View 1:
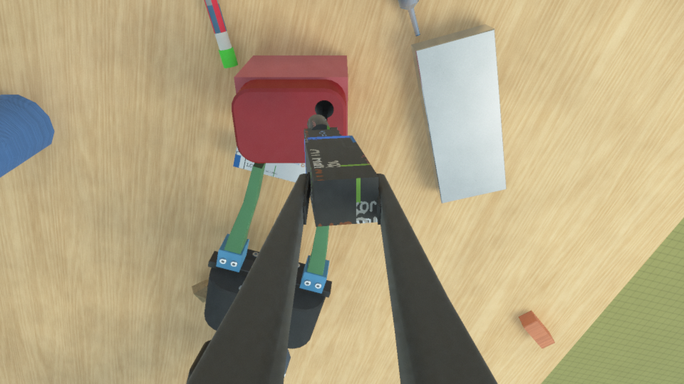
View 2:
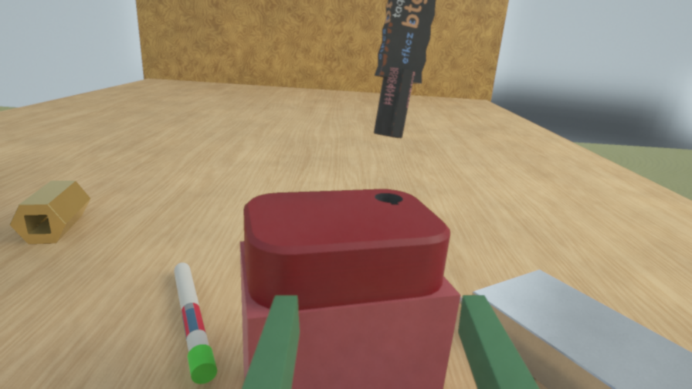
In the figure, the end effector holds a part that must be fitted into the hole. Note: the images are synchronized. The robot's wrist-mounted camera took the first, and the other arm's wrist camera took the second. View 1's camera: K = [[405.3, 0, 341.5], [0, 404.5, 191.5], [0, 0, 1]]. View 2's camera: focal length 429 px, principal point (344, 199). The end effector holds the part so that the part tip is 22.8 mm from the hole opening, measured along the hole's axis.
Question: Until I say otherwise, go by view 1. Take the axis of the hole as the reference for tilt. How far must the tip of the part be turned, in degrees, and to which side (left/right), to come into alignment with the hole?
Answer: 7 degrees, right

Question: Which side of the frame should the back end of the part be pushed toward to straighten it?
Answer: Left

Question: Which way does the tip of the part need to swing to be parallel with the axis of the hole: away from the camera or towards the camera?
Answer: towards

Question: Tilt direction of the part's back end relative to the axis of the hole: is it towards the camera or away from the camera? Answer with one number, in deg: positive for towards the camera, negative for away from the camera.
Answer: 9

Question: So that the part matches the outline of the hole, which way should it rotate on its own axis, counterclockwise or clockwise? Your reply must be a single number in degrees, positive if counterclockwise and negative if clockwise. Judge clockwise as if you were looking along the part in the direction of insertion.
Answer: 0

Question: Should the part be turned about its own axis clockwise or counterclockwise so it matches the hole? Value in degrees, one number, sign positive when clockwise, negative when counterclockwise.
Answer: 0
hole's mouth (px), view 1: (324, 109)
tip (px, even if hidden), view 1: (317, 124)
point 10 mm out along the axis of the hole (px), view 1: (323, 115)
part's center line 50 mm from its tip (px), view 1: (328, 153)
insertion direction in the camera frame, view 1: [0.00, -0.51, 0.86]
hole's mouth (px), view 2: (388, 197)
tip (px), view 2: (387, 136)
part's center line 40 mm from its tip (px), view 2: (409, 13)
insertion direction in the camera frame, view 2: [-0.06, 0.93, 0.36]
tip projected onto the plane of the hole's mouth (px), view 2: (381, 198)
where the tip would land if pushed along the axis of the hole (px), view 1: (319, 109)
